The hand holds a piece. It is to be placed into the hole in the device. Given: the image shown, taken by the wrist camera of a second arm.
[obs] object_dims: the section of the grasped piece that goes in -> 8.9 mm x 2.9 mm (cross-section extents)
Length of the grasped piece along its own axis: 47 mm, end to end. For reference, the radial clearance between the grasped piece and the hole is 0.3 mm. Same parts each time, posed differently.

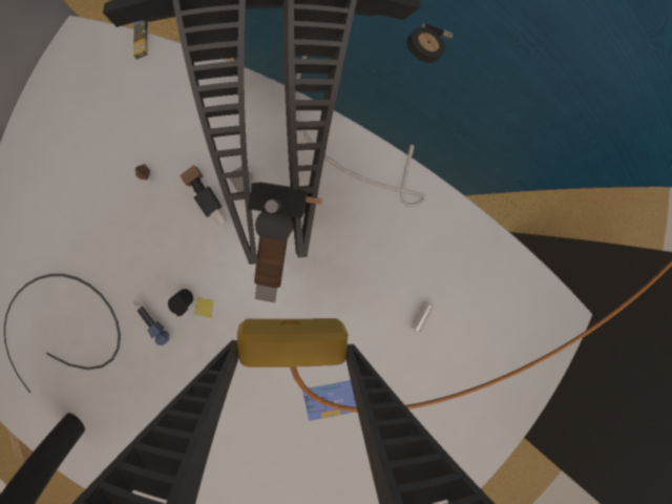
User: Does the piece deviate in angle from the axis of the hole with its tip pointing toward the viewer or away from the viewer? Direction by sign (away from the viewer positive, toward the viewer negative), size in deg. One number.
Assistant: 0
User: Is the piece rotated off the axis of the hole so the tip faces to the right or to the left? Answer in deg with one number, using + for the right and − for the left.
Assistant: -7
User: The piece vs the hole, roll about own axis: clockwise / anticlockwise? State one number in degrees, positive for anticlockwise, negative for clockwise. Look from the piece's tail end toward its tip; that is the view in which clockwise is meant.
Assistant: -8
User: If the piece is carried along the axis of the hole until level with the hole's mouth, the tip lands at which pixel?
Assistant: (266, 321)
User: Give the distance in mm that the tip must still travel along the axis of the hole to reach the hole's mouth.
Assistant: 10.9 mm

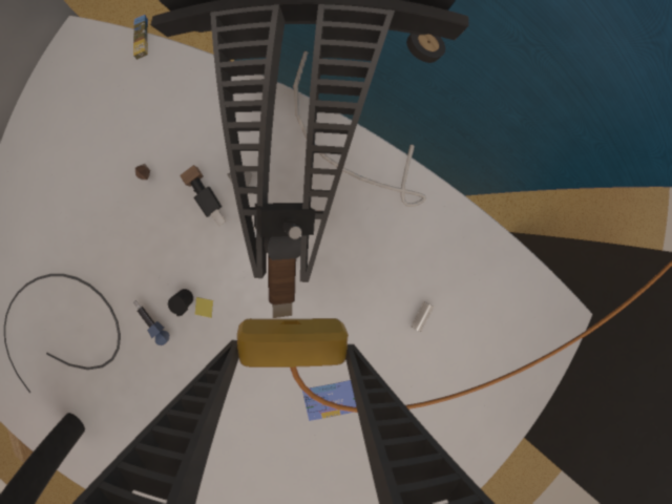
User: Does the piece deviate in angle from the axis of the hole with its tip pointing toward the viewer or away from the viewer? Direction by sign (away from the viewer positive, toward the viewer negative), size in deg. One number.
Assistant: 2
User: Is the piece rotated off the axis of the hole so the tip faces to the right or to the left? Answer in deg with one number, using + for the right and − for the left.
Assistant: 0
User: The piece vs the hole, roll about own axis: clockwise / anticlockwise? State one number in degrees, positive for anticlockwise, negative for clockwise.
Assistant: 14
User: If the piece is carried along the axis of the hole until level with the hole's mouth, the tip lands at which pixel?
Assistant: (281, 321)
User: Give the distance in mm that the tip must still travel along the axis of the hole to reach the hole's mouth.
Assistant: 3.2 mm

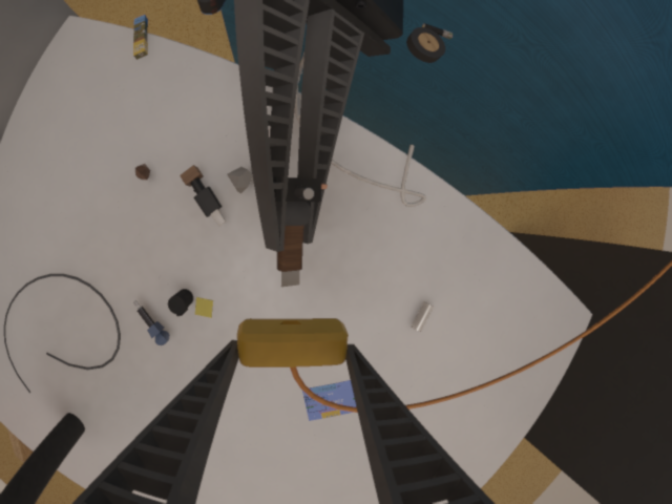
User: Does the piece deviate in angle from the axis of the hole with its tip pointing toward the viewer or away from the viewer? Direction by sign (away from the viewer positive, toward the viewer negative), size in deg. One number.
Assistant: -3
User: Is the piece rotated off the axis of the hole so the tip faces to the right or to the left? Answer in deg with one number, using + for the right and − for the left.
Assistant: 0
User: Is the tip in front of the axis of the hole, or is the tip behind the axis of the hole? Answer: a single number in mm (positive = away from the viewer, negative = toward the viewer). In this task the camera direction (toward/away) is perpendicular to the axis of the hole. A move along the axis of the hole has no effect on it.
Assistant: 10.2
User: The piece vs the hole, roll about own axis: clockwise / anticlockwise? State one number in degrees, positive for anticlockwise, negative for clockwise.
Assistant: 20
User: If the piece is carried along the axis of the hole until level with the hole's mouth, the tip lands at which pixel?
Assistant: (288, 311)
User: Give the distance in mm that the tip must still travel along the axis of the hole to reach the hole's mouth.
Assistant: 13.5 mm

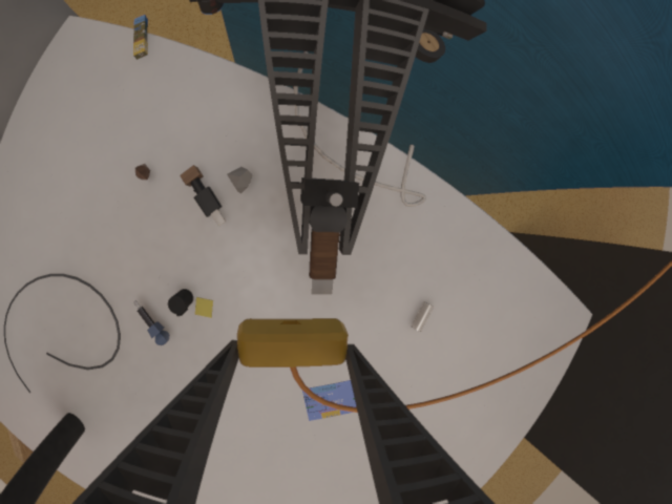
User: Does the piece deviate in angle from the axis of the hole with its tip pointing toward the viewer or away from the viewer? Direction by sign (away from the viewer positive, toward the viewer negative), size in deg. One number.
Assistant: 0
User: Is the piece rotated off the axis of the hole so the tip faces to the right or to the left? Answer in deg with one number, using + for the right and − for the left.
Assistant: 0
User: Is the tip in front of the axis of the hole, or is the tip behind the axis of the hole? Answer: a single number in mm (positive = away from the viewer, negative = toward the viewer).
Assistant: 2.2
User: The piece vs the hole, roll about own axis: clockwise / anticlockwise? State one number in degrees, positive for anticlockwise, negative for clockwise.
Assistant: 1
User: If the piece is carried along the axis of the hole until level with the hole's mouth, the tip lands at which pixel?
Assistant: (319, 321)
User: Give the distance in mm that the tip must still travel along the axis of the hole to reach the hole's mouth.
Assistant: 13.9 mm

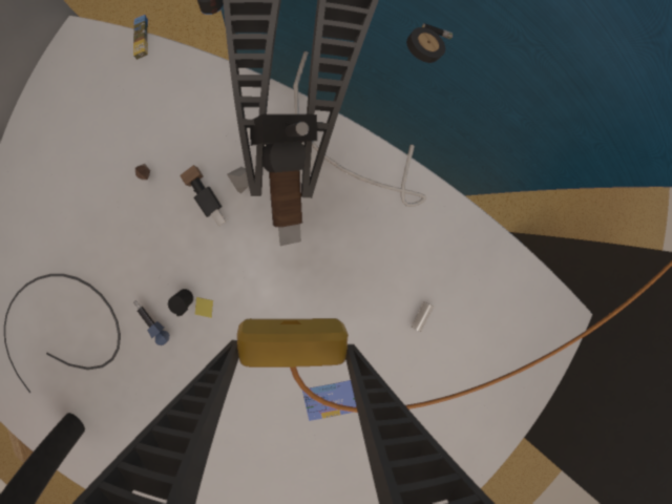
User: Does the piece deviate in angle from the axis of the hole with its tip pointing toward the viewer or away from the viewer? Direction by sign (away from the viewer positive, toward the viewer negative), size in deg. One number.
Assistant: 3
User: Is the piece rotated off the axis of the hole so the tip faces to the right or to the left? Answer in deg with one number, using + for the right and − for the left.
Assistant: 6
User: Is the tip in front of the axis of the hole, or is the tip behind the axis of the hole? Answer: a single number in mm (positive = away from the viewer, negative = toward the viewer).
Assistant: -2.0
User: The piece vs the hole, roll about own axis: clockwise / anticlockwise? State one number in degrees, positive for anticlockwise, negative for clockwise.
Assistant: 21
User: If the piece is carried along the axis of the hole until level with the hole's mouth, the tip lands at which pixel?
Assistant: (287, 324)
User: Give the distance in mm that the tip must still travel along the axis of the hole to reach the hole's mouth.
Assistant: 36.4 mm

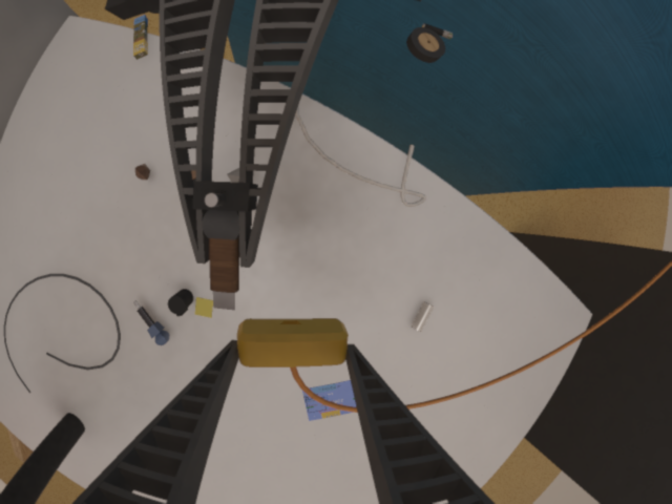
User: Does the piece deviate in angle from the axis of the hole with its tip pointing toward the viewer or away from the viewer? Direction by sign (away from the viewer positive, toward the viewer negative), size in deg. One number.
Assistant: -5
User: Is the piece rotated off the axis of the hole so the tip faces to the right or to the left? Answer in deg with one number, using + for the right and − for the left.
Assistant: -2
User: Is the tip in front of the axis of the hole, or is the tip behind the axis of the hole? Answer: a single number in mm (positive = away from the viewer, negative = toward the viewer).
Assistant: -7.6
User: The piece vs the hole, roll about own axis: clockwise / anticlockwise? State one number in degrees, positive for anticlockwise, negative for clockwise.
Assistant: -6
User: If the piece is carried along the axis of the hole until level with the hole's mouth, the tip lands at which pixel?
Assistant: (228, 333)
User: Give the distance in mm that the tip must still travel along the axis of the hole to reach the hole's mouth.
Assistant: 12.2 mm

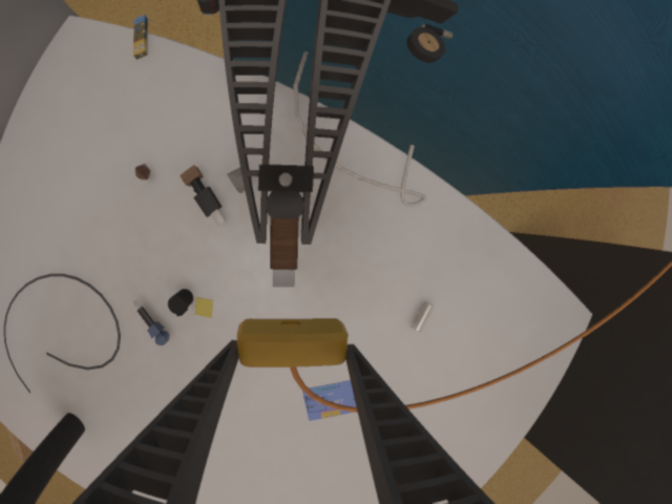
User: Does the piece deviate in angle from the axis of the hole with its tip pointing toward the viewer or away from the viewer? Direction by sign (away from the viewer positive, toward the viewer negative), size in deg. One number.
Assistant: -6
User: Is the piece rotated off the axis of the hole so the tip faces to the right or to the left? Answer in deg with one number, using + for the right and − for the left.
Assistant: 1
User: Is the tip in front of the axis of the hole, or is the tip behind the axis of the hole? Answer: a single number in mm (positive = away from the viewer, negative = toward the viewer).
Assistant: -1.6
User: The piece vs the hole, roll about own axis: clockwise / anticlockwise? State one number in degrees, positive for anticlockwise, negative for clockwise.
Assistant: -2
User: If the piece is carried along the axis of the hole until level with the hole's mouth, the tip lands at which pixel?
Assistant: (283, 324)
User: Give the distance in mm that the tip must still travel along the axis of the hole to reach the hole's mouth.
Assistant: 18.2 mm
